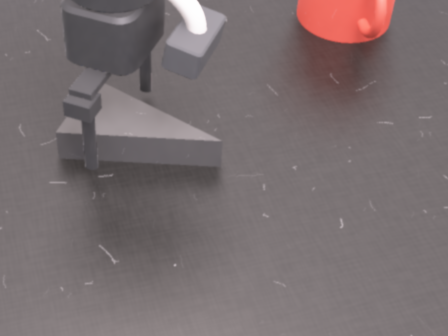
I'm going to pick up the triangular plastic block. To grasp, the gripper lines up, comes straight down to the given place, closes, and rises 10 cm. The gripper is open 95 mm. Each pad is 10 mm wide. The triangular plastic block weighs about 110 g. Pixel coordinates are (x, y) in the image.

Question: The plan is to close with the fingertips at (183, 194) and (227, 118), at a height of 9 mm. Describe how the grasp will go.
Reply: It's held firmly, and lifts cleanly.
